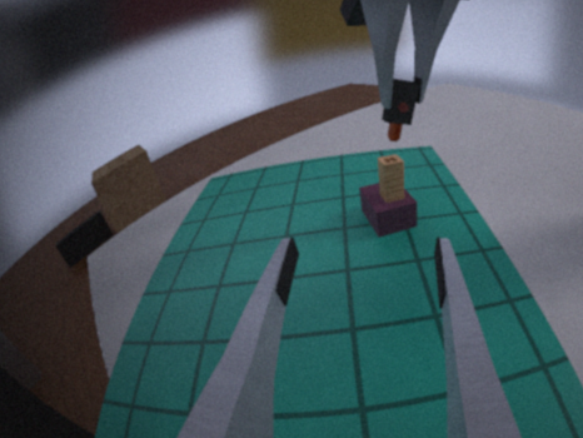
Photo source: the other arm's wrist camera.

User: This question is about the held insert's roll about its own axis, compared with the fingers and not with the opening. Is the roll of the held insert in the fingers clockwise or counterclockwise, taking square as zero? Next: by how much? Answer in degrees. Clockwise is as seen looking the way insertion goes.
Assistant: Unclear from this view: probably between 32° clockwise and 26° counterclockwise. A closer look or another angle would help.

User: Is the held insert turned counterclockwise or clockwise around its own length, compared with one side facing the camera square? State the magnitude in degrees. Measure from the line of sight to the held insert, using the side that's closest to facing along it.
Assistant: Can't tell exactly from this view: probably between 11° counterclockwise and 69° counterclockwise. A closer look or another angle would help.

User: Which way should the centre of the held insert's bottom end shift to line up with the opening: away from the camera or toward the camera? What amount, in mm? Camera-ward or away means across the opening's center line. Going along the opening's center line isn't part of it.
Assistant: Hard to tell from this view: probably between 5.0 mm toward and 5.0 mm away. I'd look again from closer, or from another side.

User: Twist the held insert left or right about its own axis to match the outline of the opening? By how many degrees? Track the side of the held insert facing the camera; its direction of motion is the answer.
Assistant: Unclear from this view: probably between 24° left and 34° right. I'd look again from closer, or from another side.

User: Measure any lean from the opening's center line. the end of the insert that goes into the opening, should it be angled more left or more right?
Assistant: right

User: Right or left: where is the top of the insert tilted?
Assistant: right

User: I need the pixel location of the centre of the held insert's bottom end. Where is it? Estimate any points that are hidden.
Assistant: [392, 140]

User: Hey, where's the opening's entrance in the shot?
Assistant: [390, 159]

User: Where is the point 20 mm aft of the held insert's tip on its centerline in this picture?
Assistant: [397, 115]

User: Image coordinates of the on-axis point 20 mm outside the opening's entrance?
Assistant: [389, 135]

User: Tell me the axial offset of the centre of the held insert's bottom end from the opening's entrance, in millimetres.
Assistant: 14.9

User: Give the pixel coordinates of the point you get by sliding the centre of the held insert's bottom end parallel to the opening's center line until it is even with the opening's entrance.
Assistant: [393, 159]
